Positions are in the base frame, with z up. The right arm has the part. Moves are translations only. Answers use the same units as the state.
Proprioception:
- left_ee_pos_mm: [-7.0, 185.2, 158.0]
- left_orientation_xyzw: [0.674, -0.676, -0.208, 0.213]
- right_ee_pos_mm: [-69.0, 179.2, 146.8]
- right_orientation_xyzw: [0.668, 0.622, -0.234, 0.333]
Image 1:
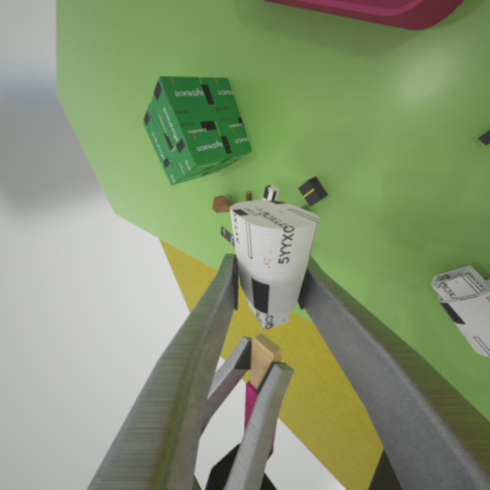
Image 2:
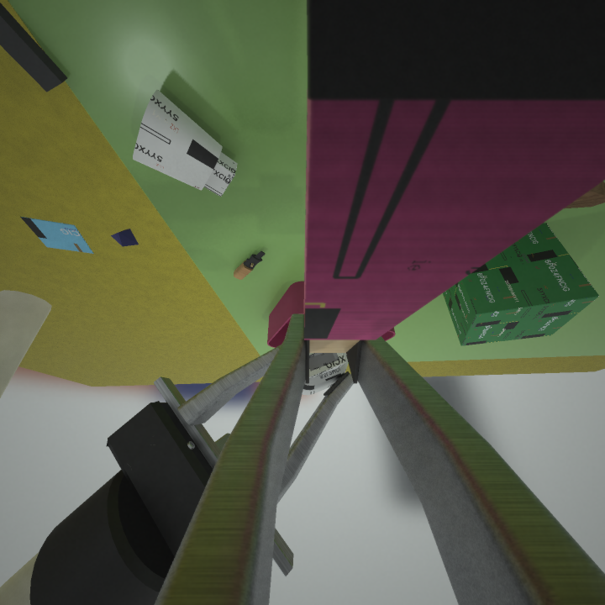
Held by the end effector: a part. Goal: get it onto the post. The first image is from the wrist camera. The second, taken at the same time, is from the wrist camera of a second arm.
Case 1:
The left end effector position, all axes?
[-7.0, 185.2, 158.0]
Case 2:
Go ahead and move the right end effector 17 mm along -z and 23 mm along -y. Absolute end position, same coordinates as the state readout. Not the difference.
[-69.0, 156.2, 129.8]
